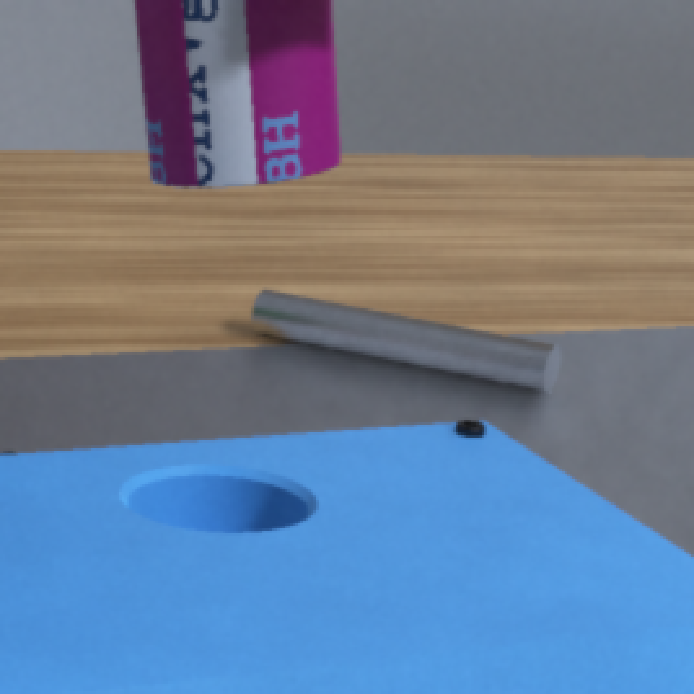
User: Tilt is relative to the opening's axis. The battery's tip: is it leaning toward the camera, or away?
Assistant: toward
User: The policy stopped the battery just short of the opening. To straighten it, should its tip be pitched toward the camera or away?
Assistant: Its tip should be pitched away from the camera.
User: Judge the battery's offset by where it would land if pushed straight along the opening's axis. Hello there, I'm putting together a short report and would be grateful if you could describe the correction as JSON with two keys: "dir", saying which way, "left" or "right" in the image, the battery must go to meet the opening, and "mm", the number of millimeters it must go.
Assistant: {"dir": "left", "mm": 0.8}
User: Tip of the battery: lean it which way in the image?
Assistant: Left
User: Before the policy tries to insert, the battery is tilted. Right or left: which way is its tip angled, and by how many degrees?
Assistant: Right, 8 degrees
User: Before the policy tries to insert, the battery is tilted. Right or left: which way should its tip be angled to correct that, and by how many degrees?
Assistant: Left, 8 degrees
